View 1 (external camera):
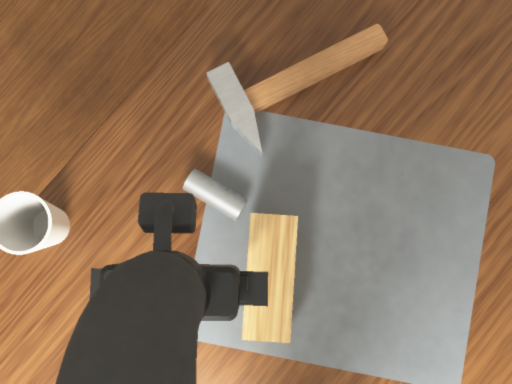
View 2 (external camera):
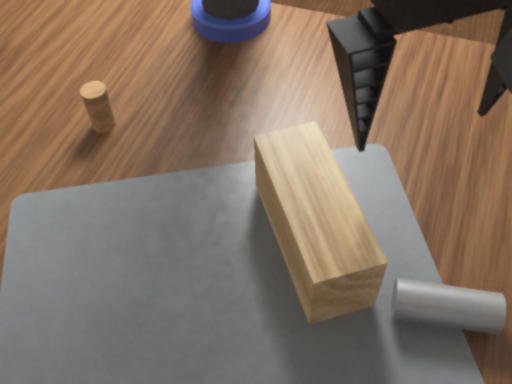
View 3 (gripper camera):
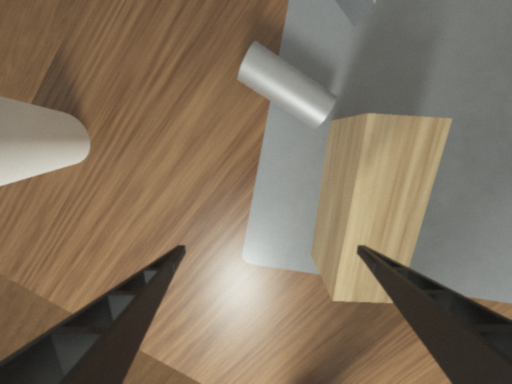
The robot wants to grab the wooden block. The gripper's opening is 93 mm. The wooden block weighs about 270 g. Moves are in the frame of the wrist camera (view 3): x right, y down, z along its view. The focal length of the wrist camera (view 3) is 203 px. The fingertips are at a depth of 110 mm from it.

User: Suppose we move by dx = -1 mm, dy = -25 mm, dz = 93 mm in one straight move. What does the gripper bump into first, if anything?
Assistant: The wooden block
